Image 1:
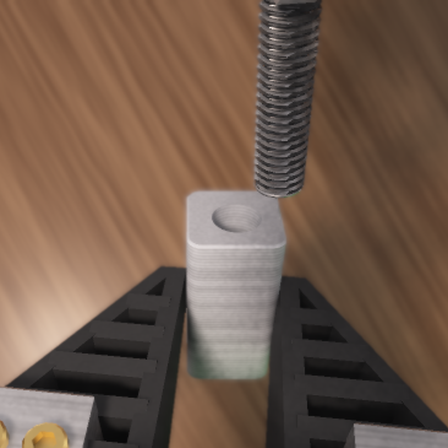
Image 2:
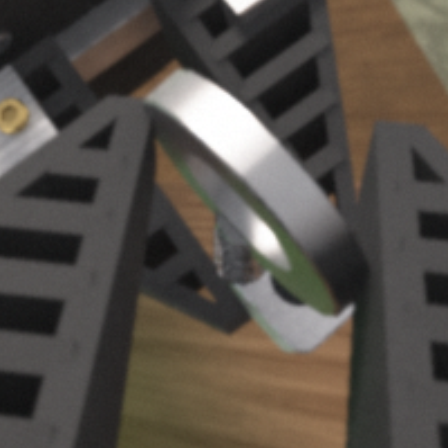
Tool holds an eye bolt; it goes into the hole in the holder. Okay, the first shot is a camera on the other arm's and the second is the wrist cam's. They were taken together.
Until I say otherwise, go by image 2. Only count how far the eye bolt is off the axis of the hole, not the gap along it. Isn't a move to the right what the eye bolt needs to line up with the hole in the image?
Yes

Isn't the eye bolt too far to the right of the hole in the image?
No

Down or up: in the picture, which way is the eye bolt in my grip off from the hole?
up

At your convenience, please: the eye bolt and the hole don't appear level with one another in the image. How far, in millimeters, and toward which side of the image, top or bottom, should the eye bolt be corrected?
Toward the bottom, 1.8 mm

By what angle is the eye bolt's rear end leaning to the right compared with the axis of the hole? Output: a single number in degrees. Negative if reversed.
1.0

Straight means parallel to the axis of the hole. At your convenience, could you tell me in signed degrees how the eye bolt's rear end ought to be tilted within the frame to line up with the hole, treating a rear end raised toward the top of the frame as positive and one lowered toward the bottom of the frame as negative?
-4.0°

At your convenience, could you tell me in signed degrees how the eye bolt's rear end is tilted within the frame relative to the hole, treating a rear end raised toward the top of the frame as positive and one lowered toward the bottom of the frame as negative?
+4.0°
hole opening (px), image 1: (236, 217)
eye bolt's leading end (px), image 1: (278, 184)
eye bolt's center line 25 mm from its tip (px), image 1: (290, 12)
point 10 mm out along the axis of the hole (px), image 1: (240, 166)
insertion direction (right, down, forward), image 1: [0.01, 0.72, 0.69]
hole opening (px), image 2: (299, 276)
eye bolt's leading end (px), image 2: (241, 258)
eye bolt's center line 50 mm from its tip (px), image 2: (256, 176)
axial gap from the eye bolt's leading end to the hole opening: 10.9 mm
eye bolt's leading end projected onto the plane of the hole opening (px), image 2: (240, 264)
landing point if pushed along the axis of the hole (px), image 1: (271, 242)
